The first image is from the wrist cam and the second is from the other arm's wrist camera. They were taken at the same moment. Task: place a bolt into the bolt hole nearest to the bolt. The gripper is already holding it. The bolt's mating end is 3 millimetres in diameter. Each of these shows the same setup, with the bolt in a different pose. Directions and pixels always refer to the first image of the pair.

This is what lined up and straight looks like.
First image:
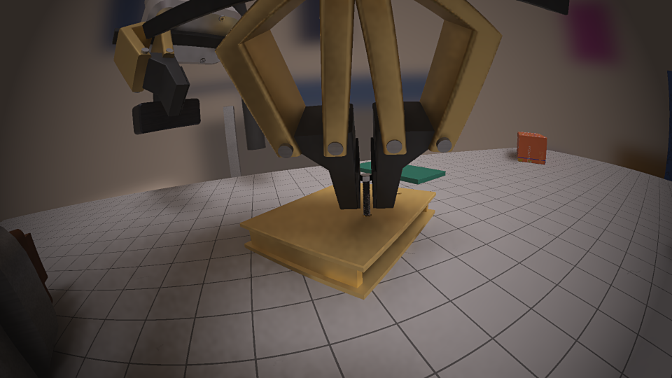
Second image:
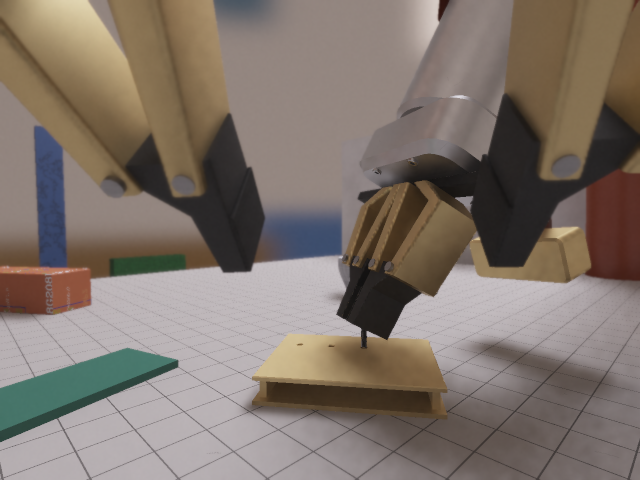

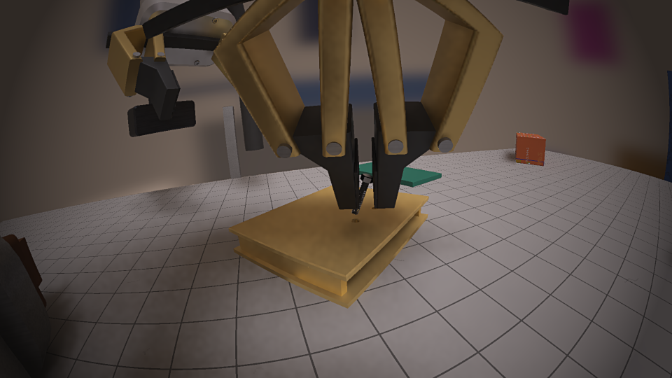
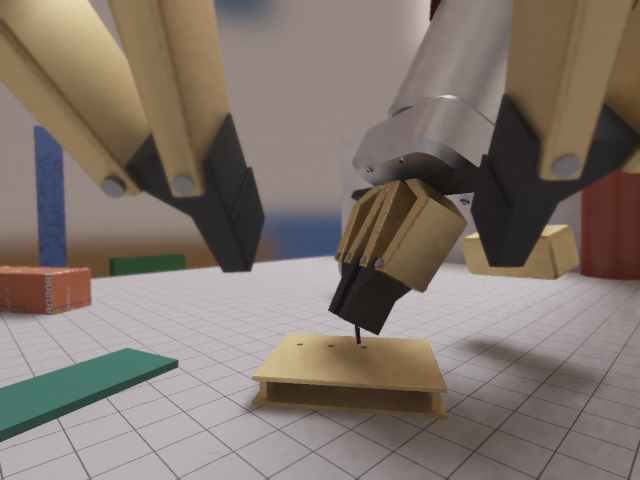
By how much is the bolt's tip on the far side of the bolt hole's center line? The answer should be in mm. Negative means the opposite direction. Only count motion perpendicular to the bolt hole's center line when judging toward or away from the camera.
+3.0
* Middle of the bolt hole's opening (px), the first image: [355, 220]
